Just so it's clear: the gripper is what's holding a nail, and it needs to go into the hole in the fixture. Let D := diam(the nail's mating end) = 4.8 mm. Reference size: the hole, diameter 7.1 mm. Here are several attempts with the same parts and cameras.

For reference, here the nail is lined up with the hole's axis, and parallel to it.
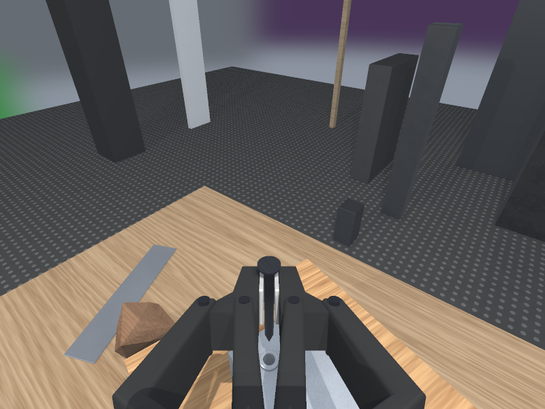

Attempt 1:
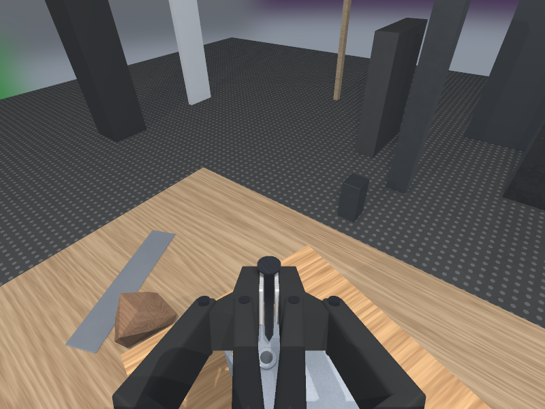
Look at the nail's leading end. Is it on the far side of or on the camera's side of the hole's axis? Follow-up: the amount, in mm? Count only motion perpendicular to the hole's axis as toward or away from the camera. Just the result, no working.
3.9 mm to the far side

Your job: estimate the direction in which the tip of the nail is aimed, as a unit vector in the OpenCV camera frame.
[0.00, 0.83, 0.56]

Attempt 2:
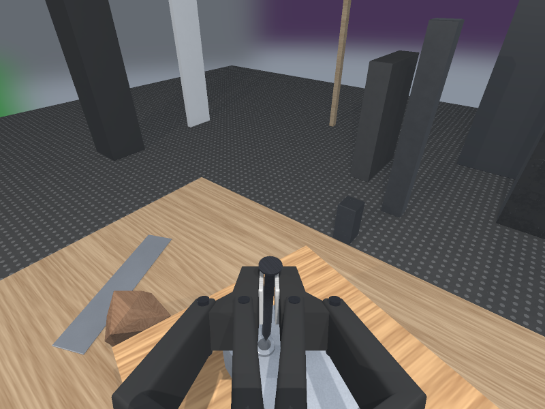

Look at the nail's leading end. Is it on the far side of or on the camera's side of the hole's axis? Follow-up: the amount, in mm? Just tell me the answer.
2.2 mm to the far side

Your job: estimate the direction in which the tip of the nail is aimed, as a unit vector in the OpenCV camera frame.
[-0.04, 0.82, 0.57]

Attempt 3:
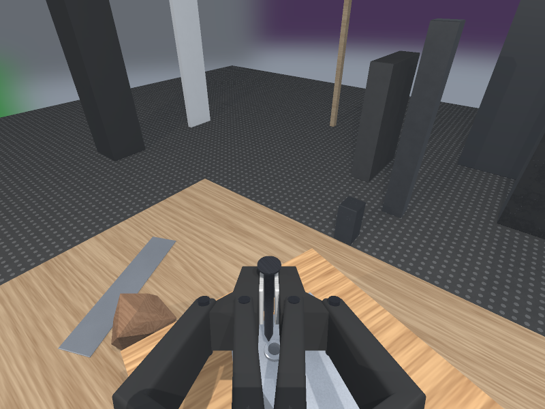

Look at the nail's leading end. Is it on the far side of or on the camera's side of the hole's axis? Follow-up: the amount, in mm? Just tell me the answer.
3.0 mm to the far side

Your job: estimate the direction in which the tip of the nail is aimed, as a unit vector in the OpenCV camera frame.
[-0.01, 0.83, 0.56]

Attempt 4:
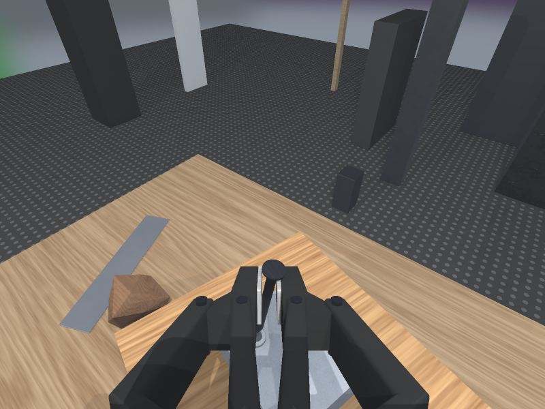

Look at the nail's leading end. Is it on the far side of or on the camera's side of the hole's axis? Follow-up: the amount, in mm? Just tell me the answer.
1.6 mm to the camera's side

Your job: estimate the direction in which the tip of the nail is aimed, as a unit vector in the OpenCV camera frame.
[-0.15, 0.75, 0.65]

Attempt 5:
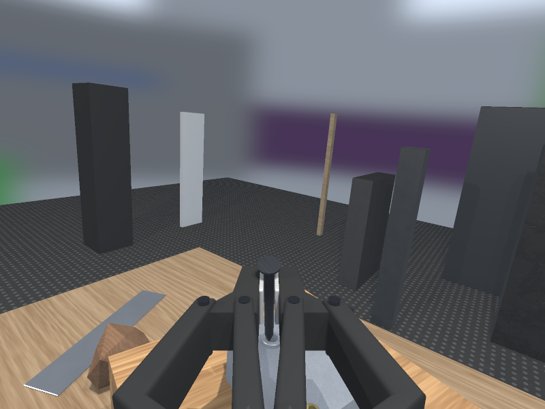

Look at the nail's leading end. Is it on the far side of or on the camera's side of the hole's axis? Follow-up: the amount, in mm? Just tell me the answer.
3.0 mm to the camera's side

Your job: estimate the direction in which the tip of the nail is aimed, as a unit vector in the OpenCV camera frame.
[0.00, 0.83, 0.56]

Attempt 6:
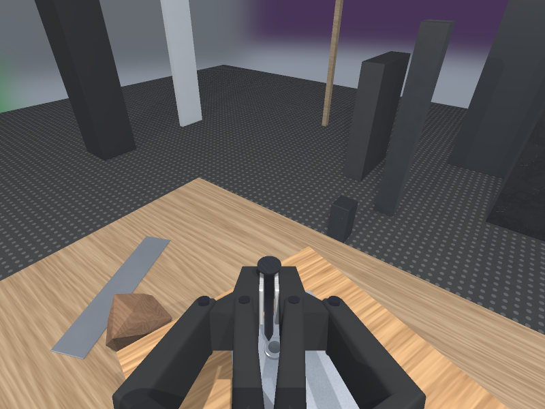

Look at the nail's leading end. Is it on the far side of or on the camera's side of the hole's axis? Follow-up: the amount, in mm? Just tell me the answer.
3.3 mm to the far side

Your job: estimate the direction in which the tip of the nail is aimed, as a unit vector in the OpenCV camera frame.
[0.00, 0.83, 0.56]

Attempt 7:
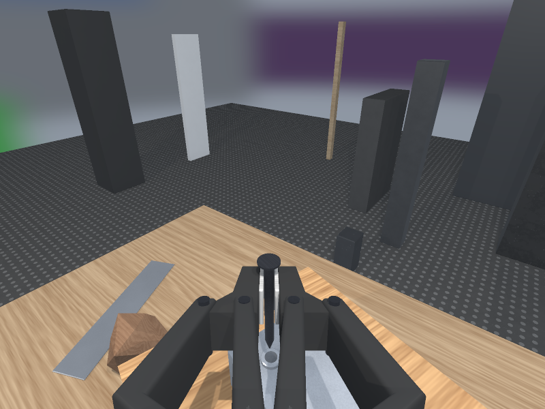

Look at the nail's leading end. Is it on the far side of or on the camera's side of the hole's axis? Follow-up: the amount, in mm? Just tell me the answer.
1.6 mm to the camera's side

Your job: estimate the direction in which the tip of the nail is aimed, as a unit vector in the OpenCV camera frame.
[0.01, 0.88, 0.47]
